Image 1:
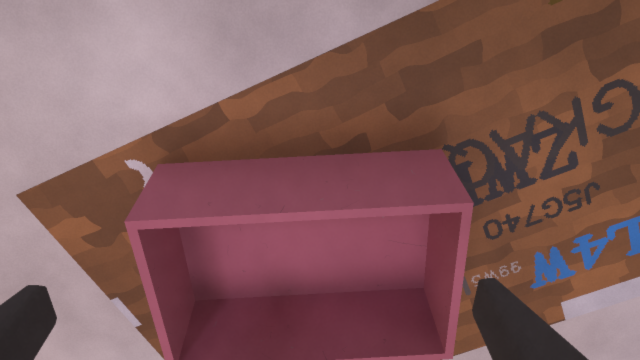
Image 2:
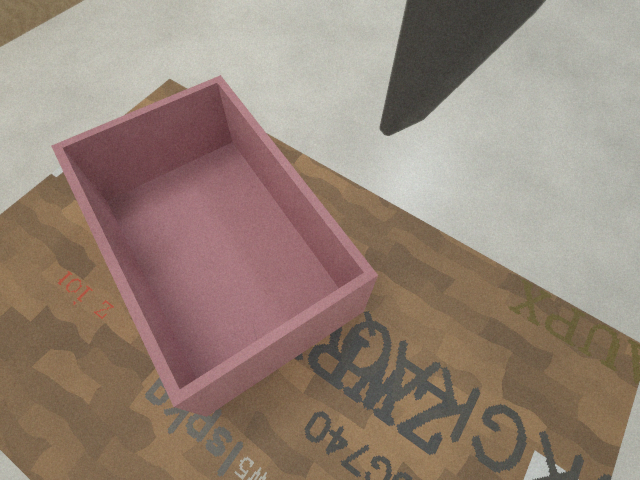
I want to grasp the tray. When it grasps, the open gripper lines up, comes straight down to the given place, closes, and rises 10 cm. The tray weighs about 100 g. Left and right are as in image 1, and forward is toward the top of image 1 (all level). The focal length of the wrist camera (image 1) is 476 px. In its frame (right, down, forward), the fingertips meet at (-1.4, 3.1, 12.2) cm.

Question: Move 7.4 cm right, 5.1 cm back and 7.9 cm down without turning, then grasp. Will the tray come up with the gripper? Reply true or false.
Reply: true
